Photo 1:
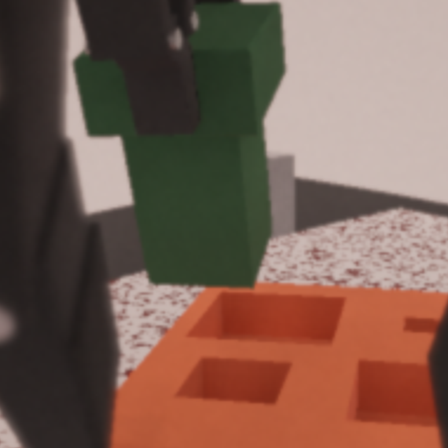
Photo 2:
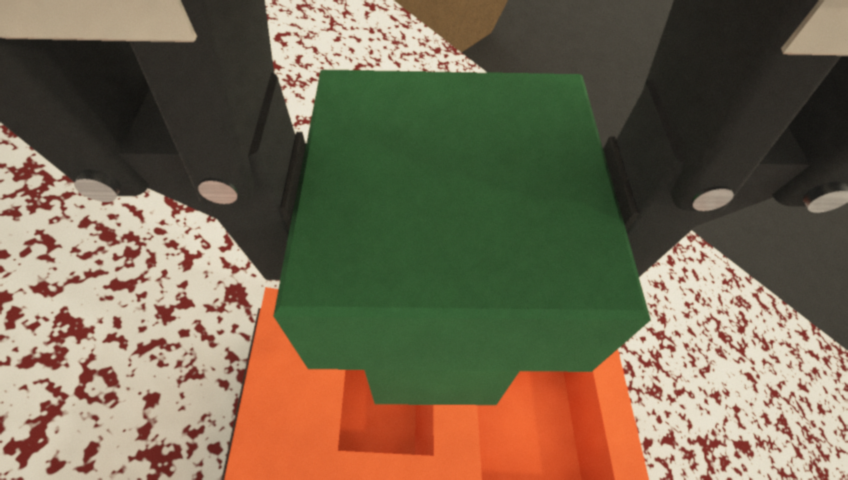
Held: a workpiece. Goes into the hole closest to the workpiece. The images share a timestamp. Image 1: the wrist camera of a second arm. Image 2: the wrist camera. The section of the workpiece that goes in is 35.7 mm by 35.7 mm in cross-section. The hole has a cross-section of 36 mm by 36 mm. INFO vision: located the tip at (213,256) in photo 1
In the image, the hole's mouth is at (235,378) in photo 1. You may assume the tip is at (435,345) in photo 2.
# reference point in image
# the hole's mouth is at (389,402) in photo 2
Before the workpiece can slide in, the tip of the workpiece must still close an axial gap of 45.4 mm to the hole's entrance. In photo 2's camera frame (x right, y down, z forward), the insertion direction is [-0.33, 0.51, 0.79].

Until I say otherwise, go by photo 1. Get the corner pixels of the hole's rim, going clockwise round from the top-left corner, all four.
(201,356), (292,362), (275,404), (173,396)
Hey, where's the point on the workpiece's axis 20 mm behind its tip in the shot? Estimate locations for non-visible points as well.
(206,206)
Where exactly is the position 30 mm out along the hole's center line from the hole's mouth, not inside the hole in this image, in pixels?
(233,300)
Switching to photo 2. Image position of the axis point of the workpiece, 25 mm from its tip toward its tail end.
(439,314)
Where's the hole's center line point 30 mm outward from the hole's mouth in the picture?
(414,380)
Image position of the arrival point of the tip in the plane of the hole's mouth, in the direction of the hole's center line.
(394,384)
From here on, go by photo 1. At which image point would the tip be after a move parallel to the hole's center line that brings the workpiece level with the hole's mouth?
(218,375)
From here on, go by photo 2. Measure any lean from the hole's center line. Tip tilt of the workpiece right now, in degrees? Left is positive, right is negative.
-18°
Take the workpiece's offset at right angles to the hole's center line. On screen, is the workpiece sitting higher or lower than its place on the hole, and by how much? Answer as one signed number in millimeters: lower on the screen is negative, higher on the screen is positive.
+7 mm
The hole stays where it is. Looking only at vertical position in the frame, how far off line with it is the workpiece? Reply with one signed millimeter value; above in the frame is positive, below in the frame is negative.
+7 mm
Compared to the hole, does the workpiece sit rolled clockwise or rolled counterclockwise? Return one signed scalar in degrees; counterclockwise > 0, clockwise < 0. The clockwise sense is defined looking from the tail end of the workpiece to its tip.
0
